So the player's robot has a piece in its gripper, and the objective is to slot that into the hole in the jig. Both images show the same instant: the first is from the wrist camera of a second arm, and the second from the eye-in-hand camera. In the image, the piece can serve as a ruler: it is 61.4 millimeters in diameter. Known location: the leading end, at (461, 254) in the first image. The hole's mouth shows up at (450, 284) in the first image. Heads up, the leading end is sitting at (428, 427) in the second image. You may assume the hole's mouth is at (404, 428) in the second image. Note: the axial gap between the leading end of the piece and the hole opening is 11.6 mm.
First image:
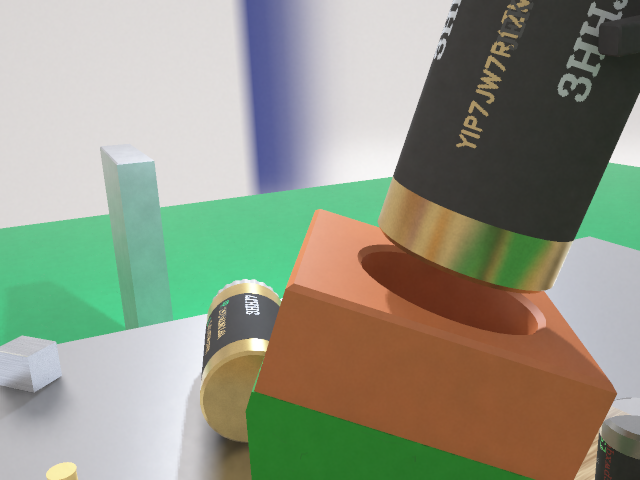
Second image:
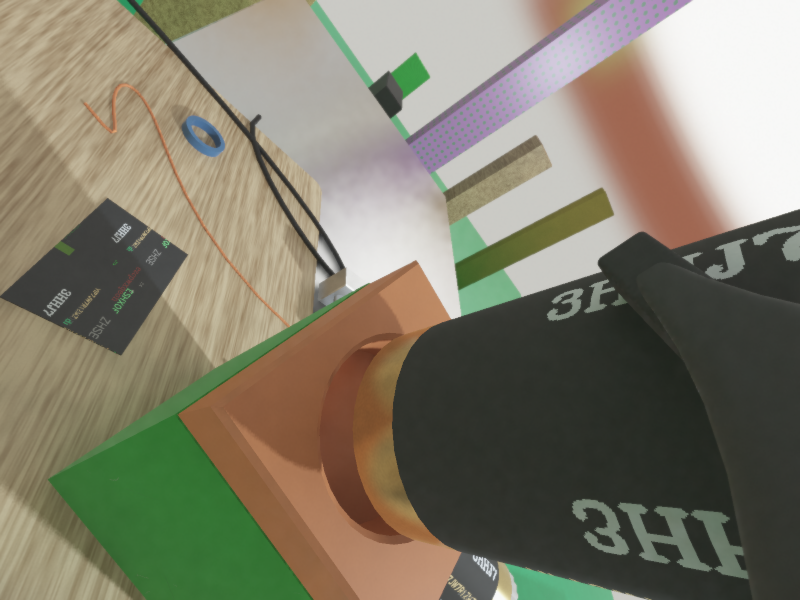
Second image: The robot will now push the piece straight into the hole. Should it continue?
Yes. It's lined up and straight, so push it straight in.
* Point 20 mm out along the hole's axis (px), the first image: (471, 231)
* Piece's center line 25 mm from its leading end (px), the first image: (489, 184)
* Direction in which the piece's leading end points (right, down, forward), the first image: [-0.29, 0.91, 0.29]
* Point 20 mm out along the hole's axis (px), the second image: (448, 426)
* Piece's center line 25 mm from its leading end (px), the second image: (493, 424)
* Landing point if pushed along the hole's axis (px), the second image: (404, 428)
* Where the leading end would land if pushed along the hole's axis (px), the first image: (450, 284)
